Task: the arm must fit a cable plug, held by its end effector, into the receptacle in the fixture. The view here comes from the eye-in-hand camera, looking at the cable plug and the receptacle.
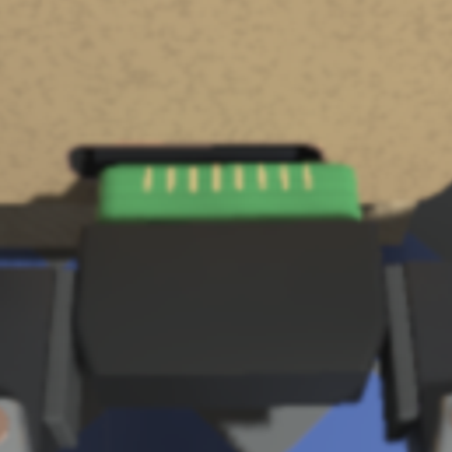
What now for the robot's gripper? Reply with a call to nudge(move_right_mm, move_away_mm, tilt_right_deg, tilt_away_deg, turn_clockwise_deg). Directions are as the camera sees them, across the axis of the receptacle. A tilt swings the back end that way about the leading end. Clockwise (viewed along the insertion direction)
nudge(-4.4, 0.2, 0, 0, 1)
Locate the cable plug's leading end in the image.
[227, 180]
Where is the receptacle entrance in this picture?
[194, 161]
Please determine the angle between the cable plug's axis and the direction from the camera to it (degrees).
56
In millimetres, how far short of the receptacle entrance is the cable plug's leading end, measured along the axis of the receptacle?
3.2 mm
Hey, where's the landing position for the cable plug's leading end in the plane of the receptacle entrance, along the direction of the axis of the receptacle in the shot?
[227, 160]
